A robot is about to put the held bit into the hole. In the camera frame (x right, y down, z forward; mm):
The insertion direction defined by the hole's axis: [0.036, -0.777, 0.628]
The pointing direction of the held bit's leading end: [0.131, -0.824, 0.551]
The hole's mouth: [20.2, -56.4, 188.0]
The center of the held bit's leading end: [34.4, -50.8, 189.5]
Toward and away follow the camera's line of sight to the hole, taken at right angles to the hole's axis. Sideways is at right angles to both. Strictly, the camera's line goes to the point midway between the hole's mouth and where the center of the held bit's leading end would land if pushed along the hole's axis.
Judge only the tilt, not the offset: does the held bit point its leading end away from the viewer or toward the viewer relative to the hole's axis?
Toward
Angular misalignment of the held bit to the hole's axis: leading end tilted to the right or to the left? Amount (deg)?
6.3° right
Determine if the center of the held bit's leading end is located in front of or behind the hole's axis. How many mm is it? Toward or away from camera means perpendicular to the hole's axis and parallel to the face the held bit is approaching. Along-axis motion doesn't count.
7 mm behind
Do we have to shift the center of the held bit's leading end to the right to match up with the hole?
No
